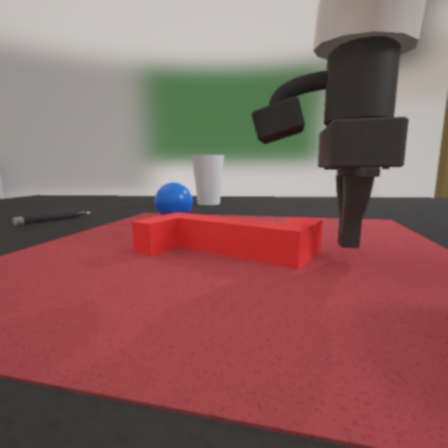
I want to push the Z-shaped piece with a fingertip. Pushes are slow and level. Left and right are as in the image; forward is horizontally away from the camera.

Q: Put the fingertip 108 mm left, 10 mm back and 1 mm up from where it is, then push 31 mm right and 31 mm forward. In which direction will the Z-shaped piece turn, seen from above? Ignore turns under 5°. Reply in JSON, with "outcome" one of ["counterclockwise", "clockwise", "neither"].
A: {"outcome": "counterclockwise"}
